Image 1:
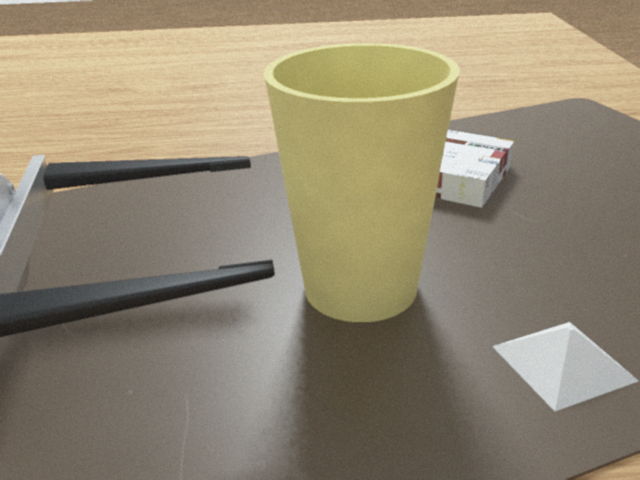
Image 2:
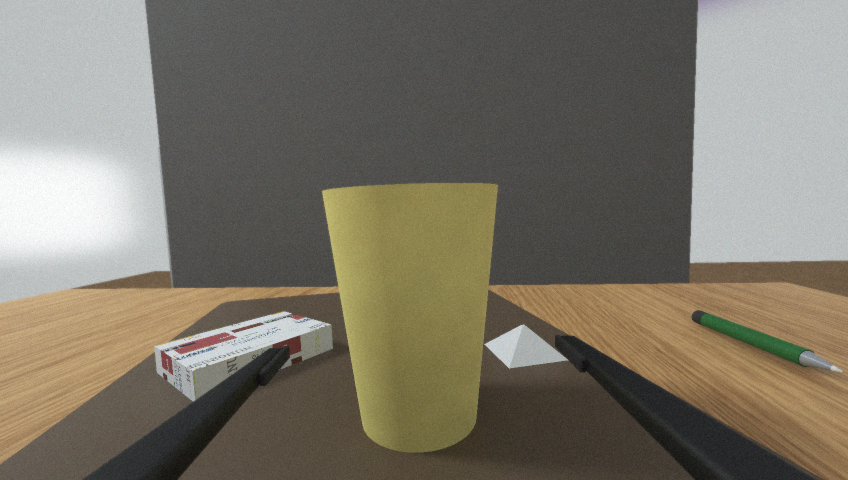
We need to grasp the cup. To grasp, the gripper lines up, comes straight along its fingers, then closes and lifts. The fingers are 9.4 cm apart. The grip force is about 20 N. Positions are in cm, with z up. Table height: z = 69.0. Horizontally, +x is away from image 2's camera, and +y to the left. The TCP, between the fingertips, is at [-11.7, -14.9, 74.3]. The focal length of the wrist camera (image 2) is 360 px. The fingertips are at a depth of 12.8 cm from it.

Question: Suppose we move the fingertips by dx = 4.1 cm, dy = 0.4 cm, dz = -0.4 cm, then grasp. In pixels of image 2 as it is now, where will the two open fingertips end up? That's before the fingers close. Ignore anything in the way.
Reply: [314, 324] and [515, 316]

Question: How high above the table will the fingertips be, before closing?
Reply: 5.0 cm

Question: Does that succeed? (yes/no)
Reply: yes
